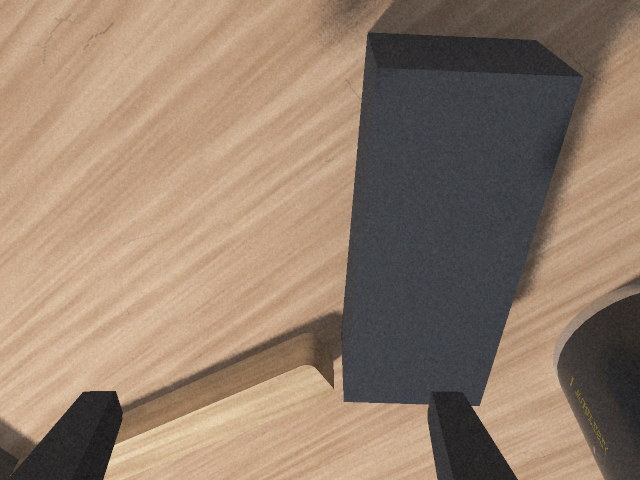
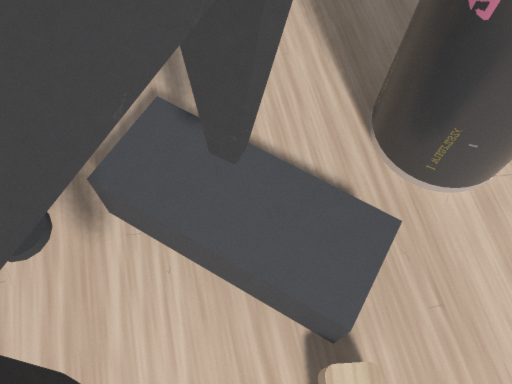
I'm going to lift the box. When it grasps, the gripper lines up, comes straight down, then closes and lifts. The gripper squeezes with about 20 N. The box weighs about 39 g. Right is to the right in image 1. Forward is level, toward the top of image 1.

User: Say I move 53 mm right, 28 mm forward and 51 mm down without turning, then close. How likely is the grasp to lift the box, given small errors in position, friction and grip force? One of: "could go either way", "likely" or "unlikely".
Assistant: could go either way

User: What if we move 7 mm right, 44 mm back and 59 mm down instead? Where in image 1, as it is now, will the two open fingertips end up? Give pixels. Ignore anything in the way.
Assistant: (222, 348) and (408, 348)

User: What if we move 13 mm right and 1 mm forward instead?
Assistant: (181, 399) and (492, 400)

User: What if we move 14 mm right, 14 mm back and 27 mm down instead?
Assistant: (215, 354) and (458, 355)
